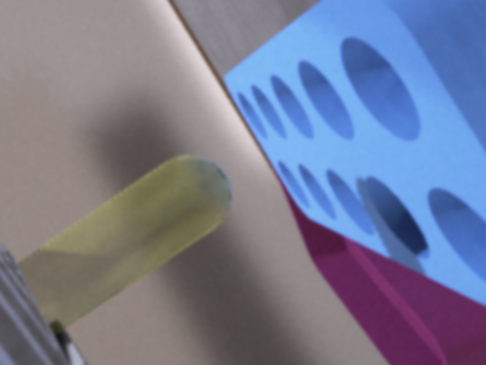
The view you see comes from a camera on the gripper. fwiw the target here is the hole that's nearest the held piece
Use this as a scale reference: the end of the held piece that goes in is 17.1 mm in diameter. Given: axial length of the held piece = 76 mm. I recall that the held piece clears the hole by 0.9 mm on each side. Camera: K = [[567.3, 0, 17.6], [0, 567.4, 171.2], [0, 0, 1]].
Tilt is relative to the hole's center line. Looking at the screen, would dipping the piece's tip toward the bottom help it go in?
Yes
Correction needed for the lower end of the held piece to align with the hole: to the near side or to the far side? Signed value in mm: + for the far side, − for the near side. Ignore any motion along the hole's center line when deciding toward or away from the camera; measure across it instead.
1
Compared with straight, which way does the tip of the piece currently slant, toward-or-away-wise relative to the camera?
Away from the camera
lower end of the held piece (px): (222,173)
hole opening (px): (324,100)
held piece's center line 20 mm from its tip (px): (143,226)
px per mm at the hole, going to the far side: 1.4
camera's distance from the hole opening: 13.3 cm
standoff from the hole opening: 25 mm
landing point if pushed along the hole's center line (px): (334,112)
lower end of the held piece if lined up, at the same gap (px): (213,160)
